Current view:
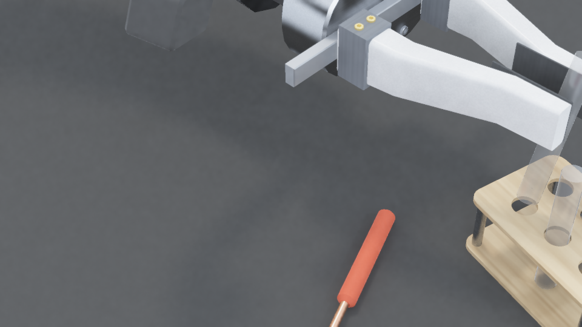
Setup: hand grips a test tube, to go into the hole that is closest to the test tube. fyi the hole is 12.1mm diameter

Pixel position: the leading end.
[527, 199]
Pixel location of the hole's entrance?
[524, 205]
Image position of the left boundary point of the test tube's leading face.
[517, 195]
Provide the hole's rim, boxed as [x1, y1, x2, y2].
[511, 196, 538, 215]
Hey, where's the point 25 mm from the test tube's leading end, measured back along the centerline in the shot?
[547, 151]
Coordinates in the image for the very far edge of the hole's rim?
[526, 196]
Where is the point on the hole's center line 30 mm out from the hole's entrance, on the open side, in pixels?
[535, 158]
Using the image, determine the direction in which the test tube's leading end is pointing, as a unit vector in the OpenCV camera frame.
[-0.23, 0.84, 0.48]
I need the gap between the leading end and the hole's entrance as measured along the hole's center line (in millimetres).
8.9
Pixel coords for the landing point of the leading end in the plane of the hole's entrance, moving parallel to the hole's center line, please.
[524, 212]
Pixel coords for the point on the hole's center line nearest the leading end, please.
[527, 192]
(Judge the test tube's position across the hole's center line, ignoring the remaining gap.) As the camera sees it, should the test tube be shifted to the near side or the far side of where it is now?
the far side
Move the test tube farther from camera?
Yes
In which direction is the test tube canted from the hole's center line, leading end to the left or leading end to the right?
left
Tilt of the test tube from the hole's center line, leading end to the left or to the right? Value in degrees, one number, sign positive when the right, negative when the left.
-9.2
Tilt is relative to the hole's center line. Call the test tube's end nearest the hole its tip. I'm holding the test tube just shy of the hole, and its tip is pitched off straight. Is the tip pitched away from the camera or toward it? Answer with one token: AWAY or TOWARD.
TOWARD
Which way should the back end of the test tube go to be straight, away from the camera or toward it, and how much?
Toward the camera, 18.4 degrees.
